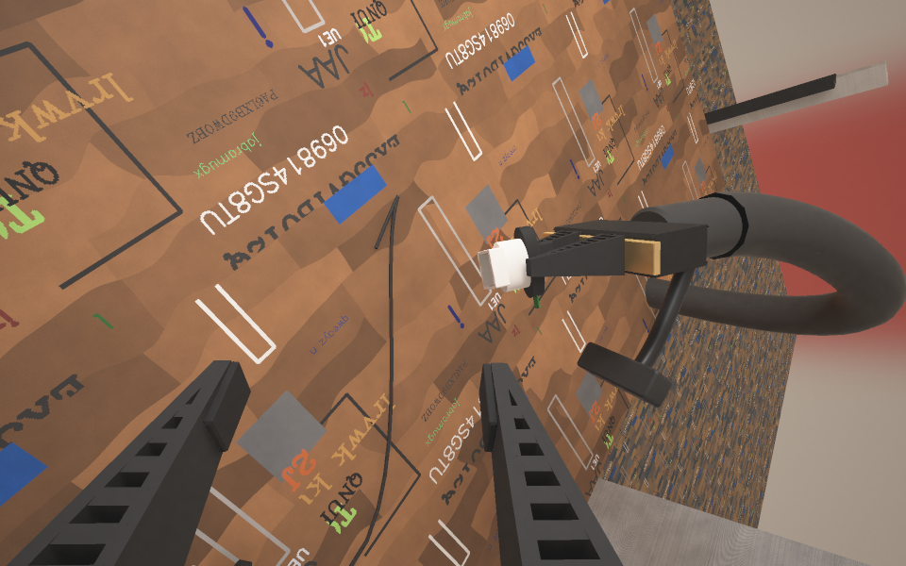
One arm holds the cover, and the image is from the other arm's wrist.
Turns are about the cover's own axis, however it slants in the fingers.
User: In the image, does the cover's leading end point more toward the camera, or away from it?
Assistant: Toward
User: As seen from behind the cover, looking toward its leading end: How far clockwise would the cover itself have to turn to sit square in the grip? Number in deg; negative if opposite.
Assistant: -13
